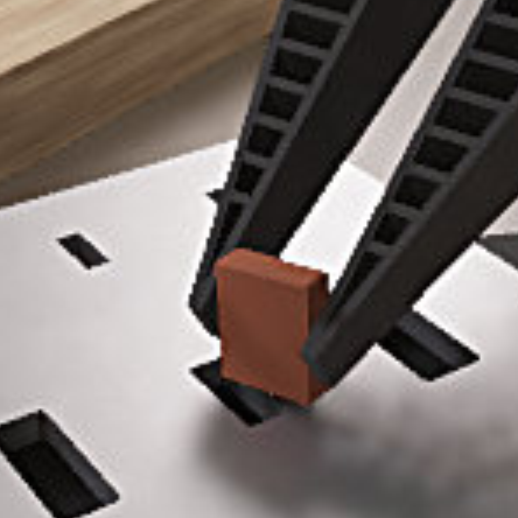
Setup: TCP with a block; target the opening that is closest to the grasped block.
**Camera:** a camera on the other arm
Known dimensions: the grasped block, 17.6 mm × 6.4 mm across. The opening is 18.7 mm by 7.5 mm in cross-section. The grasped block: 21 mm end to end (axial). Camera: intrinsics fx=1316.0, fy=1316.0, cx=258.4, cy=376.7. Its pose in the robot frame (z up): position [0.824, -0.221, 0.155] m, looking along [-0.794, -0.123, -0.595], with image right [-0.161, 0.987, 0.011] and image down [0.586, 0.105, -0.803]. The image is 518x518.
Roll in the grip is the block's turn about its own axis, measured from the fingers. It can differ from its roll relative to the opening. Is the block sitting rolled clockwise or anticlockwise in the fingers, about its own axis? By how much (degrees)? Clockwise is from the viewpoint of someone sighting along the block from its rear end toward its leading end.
clockwise, 0.2 deg
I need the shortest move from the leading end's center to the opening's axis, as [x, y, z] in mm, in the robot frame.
[1.1, -6.5, 0.0]
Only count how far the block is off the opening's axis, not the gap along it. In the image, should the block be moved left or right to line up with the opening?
Left
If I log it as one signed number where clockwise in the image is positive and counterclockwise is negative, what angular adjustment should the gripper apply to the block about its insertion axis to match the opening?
19.7°
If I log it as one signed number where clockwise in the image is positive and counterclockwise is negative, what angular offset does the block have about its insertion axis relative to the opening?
-19.7°
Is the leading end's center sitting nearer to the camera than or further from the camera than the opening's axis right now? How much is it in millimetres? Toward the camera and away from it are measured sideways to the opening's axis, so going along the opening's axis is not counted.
0 mm
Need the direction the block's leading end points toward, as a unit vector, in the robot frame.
[0.10, 0.07, -0.99]
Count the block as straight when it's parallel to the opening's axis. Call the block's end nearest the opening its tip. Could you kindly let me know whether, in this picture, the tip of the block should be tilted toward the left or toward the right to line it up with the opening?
The tip should be tilted toward the left.
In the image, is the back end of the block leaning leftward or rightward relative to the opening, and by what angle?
Leftward, 3.1°
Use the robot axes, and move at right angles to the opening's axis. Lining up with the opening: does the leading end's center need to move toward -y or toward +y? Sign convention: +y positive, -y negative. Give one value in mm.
-6
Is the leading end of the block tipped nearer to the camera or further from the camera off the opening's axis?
nearer
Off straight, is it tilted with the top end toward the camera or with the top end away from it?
Top away
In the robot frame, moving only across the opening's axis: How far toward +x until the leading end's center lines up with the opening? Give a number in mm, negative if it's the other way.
+1
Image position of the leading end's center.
[276, 384]
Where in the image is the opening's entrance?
[235, 390]
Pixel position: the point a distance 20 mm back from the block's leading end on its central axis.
[271, 273]
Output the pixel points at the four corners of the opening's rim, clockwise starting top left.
[186, 369], [223, 355], [287, 411], [248, 428]
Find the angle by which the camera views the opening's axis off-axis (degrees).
52.9 deg
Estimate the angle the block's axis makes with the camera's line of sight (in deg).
59.4 deg
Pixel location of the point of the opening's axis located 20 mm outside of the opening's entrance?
[236, 286]
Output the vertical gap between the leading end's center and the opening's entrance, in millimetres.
1 mm
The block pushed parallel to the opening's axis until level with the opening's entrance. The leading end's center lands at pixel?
[276, 390]
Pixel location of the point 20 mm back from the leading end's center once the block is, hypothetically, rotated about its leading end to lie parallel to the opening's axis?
[278, 280]
